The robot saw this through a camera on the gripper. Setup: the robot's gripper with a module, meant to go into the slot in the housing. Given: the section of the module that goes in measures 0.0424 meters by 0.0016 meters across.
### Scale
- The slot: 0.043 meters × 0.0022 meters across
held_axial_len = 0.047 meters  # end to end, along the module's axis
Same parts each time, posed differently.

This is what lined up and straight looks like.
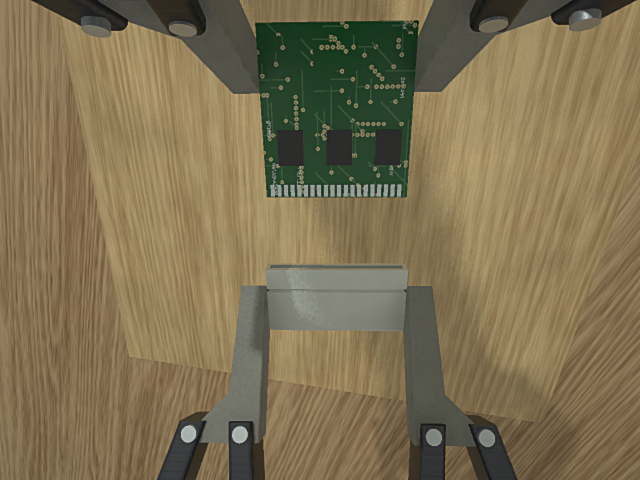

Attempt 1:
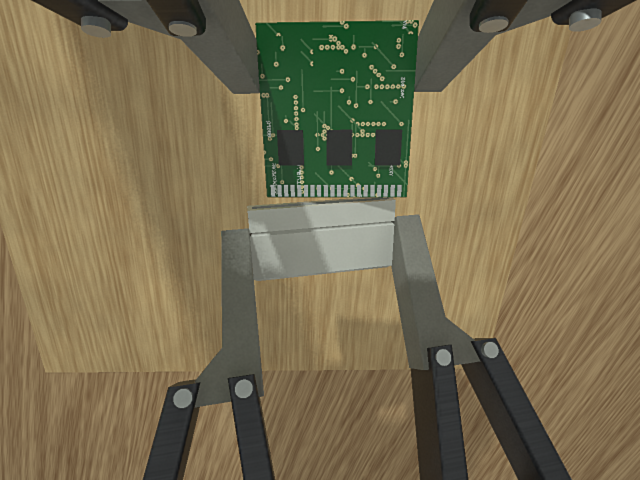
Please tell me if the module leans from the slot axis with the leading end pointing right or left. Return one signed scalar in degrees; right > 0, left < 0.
0
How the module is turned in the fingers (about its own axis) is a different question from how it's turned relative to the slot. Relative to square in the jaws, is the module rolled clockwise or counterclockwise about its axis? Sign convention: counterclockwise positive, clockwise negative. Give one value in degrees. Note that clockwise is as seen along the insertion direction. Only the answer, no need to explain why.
-1
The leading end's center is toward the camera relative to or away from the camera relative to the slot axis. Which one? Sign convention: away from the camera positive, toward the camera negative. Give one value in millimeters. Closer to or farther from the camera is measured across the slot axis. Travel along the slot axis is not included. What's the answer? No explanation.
-0.7
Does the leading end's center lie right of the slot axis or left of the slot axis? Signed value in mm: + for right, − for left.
4.2
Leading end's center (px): x=336, y=196

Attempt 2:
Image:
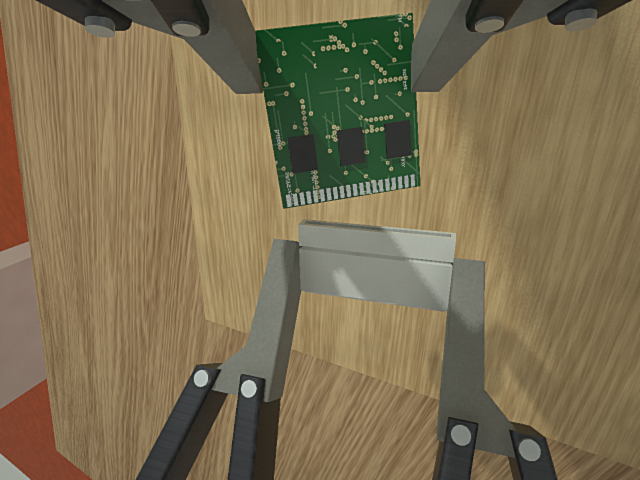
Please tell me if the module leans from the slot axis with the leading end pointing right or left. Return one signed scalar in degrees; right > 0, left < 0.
7
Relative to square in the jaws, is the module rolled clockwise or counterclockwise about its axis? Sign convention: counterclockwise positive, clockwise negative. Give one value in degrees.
11
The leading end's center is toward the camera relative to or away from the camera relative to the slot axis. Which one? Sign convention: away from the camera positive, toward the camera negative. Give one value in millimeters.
5.8
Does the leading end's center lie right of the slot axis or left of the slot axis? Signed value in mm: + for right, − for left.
-6.7
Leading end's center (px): x=352, y=196

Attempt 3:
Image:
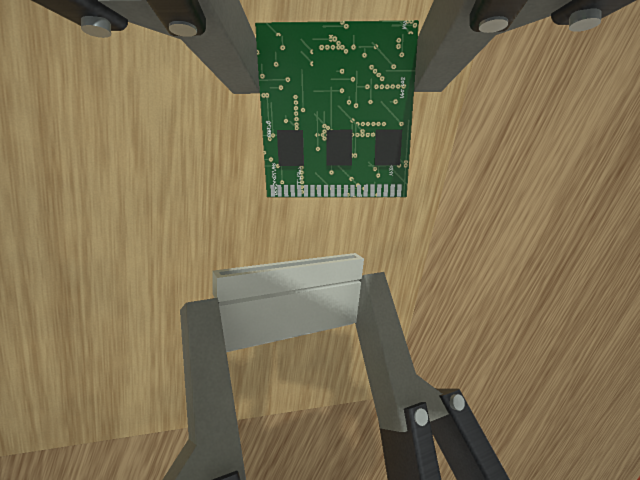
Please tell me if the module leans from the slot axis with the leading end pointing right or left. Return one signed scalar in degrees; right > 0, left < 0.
5
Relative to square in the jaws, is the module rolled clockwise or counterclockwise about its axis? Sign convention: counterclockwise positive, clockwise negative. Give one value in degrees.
0
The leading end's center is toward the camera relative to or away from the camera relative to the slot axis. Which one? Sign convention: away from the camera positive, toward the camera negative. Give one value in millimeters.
11.6
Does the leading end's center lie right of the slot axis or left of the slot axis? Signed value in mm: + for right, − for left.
11.0
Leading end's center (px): x=336, y=196

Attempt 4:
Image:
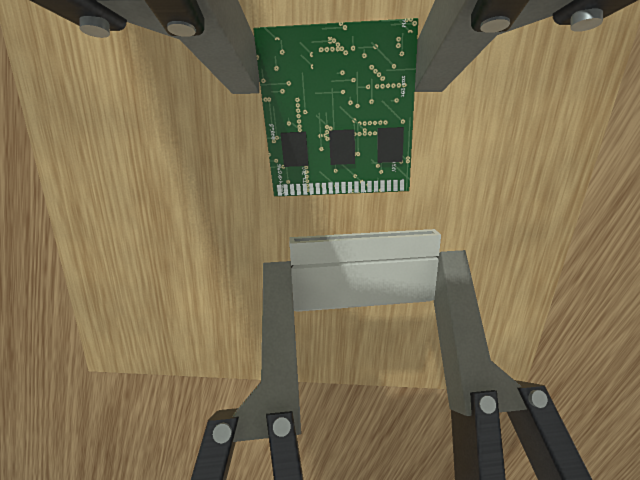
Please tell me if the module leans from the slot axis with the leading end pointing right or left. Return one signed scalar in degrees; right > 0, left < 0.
2
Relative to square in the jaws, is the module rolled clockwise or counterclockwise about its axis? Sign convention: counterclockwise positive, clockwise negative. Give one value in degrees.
0
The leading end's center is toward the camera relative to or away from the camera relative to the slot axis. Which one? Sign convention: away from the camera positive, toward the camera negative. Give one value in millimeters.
8.9
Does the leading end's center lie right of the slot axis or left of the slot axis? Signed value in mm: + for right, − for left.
-7.7
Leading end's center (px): x=341, y=193

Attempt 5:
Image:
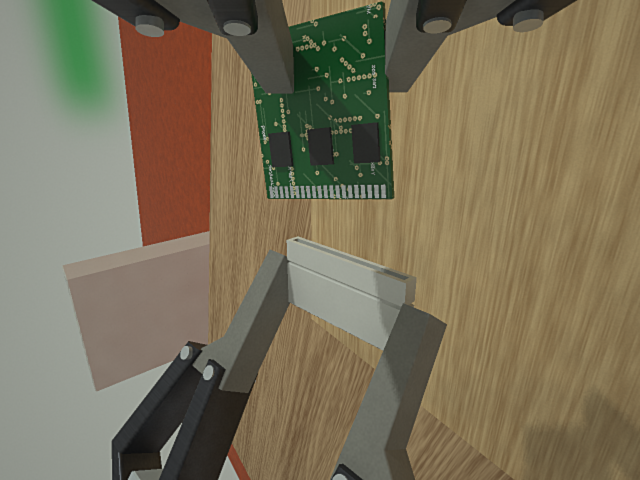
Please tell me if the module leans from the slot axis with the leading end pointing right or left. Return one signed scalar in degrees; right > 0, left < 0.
6
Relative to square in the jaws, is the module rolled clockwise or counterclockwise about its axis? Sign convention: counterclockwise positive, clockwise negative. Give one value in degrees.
-29
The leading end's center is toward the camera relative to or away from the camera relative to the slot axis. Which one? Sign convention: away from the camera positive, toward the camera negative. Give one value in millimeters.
5.2
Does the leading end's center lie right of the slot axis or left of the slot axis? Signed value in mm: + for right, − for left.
-5.8
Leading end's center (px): x=325, y=198
